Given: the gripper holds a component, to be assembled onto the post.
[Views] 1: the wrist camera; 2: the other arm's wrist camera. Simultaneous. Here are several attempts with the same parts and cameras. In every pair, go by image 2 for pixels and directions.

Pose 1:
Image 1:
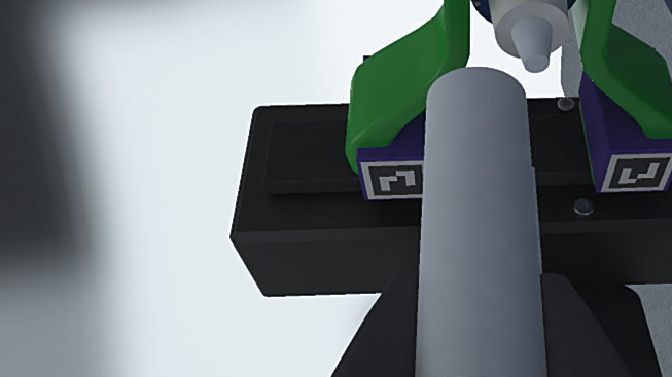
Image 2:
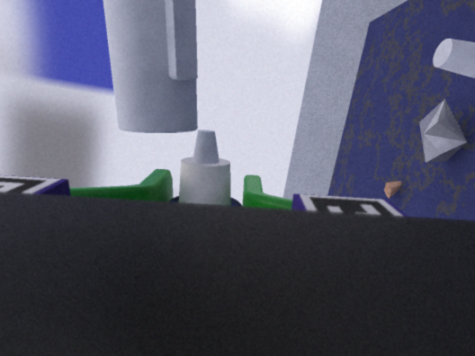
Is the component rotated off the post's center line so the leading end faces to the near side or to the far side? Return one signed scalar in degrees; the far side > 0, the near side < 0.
0

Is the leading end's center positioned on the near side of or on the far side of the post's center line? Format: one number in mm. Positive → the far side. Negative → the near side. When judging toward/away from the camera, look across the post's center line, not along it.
-6

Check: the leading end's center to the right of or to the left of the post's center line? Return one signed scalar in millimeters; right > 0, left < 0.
-12
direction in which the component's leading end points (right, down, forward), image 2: [-0.04, 0.93, 0.37]
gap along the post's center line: 0 mm

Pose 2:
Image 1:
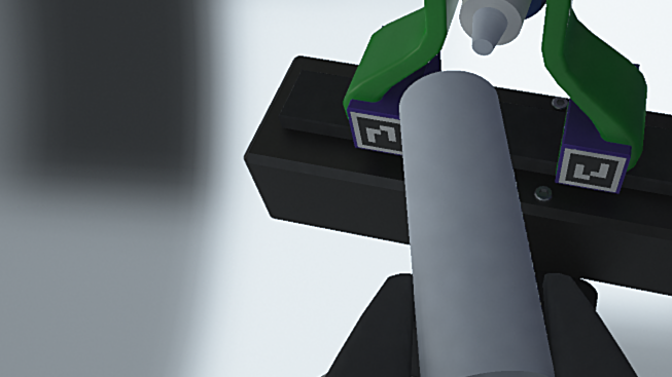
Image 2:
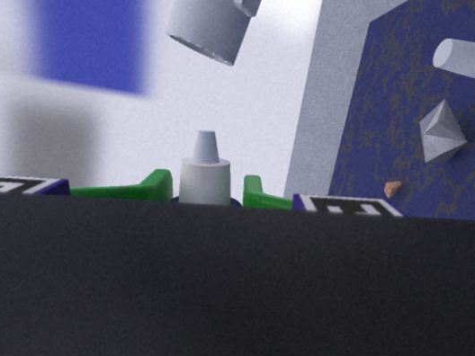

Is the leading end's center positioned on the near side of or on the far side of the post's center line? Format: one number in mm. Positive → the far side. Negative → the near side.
3

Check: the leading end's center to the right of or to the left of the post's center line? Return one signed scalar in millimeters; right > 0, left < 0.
-2
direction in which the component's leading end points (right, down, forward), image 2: [-0.40, 0.87, 0.31]
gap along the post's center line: 19 mm
